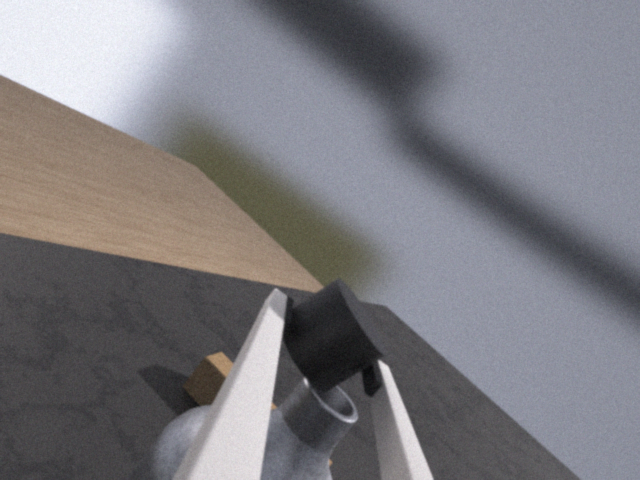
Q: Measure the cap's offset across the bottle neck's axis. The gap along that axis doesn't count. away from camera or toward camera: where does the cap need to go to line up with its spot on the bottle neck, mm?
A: away from camera, 6.1 mm

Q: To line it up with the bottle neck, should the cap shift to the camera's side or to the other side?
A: the other side

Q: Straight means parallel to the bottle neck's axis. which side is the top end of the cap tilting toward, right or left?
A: right

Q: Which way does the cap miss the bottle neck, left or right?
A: left

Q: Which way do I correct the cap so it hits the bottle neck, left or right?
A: right
